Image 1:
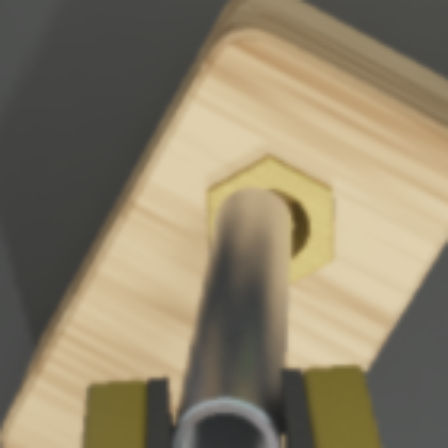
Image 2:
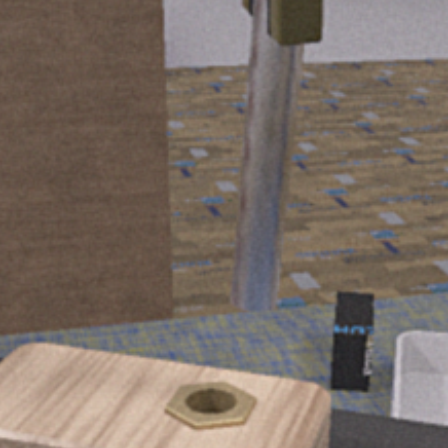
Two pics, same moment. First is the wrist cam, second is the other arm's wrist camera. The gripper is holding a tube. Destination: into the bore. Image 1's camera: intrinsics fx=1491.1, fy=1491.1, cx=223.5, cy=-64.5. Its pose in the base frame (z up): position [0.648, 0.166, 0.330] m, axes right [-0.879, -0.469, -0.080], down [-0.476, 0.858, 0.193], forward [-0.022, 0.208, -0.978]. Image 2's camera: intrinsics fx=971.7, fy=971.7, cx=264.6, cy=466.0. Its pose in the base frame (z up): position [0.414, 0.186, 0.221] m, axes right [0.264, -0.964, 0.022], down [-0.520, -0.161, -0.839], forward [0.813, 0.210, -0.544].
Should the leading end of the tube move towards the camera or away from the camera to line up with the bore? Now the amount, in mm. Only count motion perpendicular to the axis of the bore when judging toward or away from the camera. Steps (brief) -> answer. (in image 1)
Image 1: tip at [253, 224], bore at [270, 227]
Image 2: tip at [253, 301], bore at [211, 401]
Let g be the gap along the axis, d the offset away from image 1's camera, and s the offset to the right in image 1
s ≈ -2.6 mm
In image 1 it looks 0.0 mm out along the axis: 0.38 g + 0.92 d + 0.01 s = 0.0
In image 2 it looks 23.4 mm out along the axis: 0.87 g - 0.02 d - 0.49 s = 23.4
Solving: g = 25.2 mm, d = -10.4 mm
Answer: away, 10.4 mm

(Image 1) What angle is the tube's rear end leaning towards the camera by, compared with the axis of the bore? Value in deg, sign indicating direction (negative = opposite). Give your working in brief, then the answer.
If it were straight, the tube would be seen about 22° from end-on
It's seen about 18° from end-on
Its rear end leans 22 - 18 = 4° towards the camera, so its tip points away from the camera
Answer: 4

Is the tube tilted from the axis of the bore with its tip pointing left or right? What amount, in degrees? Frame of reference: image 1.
left, 1°
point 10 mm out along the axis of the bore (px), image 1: [267, 252]
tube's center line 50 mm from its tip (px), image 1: [235, 369]
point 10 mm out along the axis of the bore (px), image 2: [210, 365]
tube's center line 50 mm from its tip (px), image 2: [274, 80]
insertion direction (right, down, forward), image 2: [-0.02, 0.84, 0.54]
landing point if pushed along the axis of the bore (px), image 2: [251, 395]
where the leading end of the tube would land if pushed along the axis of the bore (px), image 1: [262, 164]
